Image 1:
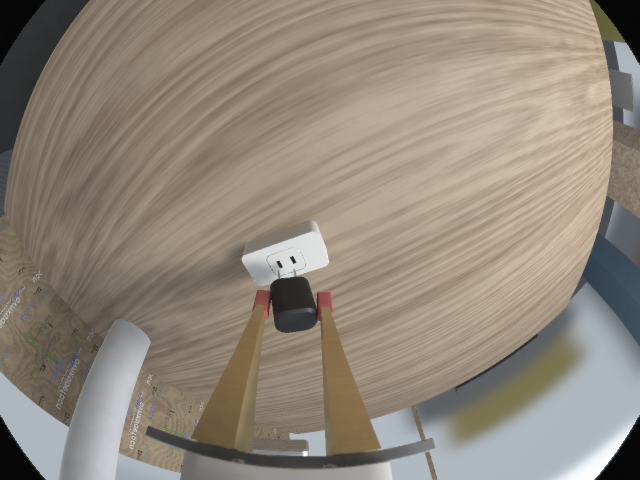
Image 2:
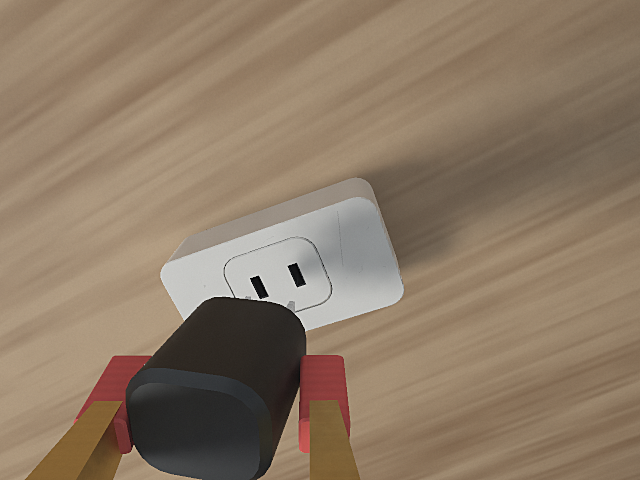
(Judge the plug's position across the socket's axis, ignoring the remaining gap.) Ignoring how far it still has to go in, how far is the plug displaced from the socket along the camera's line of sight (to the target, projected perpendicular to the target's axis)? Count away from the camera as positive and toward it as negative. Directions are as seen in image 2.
+1 mm
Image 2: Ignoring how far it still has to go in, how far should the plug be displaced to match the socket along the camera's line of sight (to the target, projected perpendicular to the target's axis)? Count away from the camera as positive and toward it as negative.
-1 mm
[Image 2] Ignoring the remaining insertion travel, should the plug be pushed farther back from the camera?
No.
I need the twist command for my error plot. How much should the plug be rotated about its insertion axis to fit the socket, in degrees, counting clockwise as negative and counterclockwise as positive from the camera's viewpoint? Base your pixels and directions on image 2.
22°
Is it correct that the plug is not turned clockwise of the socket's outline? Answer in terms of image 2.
No
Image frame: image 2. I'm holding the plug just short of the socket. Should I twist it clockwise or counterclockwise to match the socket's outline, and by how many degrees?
Counterclockwise, 22 degrees.
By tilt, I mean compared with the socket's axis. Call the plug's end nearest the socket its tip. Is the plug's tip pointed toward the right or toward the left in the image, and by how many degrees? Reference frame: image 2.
Toward the right, 9°
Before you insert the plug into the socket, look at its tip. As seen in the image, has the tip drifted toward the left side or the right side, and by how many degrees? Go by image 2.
The right side, 9 degrees
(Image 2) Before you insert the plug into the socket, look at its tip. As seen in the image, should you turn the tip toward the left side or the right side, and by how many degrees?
The left side, 9 degrees
